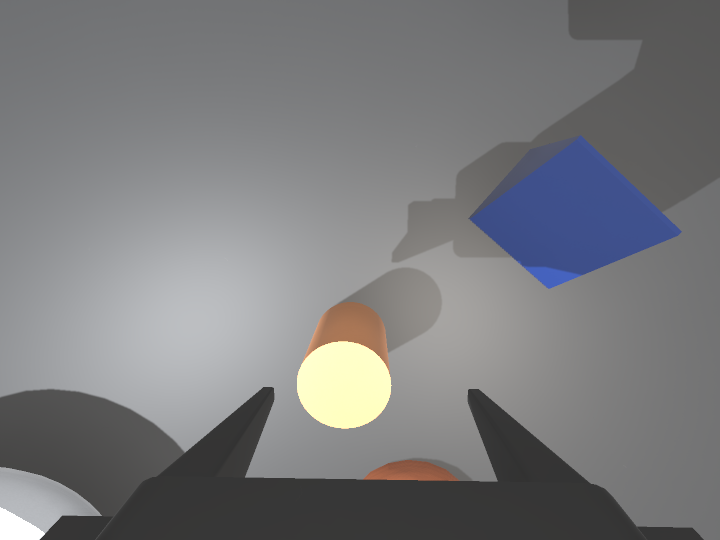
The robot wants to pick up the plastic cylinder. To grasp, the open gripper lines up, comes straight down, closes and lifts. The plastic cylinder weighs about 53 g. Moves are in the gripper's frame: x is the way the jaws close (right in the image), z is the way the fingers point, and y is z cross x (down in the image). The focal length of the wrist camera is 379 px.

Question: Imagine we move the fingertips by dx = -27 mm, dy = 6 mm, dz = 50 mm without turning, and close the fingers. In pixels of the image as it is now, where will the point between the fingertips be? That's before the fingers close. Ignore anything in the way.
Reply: (309, 348)

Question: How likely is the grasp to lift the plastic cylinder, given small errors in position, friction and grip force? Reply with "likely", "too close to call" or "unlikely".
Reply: unlikely
